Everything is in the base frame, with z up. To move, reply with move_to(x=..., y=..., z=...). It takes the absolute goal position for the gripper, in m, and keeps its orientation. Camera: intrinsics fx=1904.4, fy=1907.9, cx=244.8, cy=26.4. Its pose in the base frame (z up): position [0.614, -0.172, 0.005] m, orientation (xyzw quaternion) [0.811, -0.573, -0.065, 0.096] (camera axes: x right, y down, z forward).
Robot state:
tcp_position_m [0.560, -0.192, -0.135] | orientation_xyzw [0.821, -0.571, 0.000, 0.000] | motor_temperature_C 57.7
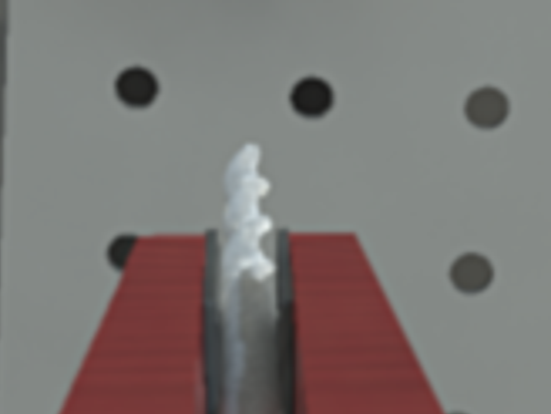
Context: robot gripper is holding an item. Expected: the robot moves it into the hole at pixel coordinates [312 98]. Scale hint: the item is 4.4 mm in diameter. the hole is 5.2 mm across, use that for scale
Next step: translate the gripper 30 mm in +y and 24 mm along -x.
move_to(x=0.536, y=-0.162, z=-0.135)
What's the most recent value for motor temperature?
57.7 C
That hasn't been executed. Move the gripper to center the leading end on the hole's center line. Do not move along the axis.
move_to(x=0.561, y=-0.200, z=-0.135)
